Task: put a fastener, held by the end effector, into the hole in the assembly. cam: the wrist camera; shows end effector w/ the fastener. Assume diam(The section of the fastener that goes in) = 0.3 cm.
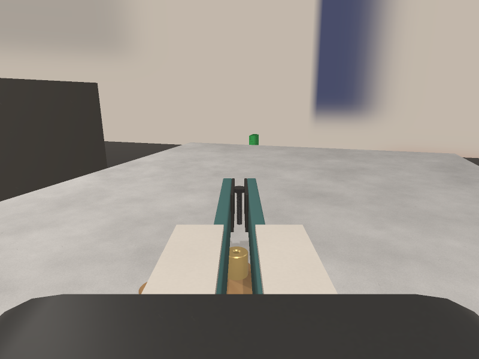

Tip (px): (239, 223)
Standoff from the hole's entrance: 16 mm
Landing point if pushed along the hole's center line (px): (239, 251)
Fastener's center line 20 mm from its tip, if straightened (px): (239, 188)
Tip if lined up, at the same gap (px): (236, 224)
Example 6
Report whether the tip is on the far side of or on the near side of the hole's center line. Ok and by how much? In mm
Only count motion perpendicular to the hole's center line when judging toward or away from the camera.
0 mm
